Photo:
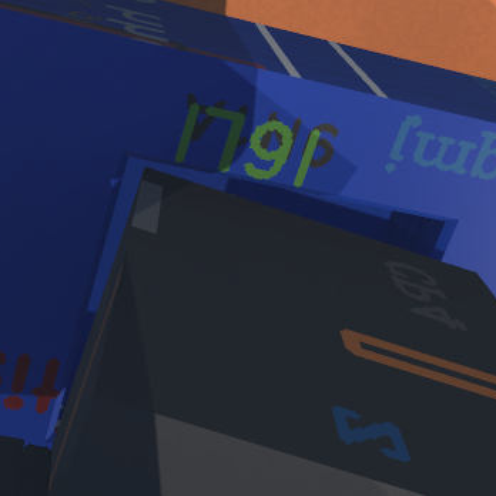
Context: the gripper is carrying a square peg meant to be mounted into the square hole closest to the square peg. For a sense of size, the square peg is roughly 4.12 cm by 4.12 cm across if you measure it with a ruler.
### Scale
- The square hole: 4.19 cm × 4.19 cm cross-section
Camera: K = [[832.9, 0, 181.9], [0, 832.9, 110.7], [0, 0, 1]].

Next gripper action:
Swing the square peg's back end 5 degrees to the right and 10 degrees further from the camera, pivoting on its leading end. Turn it 3 degrees anticlockwise, as seen from its back end. Then guide it straight in.
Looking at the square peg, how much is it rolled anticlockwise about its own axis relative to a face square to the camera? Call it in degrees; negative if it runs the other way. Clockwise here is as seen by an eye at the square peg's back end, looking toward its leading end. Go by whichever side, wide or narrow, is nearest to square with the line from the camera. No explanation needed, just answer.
-25
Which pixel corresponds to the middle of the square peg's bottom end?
x=254, y=370
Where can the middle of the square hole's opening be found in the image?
x=245, y=334
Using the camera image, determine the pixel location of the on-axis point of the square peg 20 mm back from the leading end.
x=266, y=477
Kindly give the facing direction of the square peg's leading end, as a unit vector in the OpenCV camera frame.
[0.02, -0.23, 0.97]
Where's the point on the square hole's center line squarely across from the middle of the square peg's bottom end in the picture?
x=256, y=369
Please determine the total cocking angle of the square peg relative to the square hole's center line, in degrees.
11 degrees
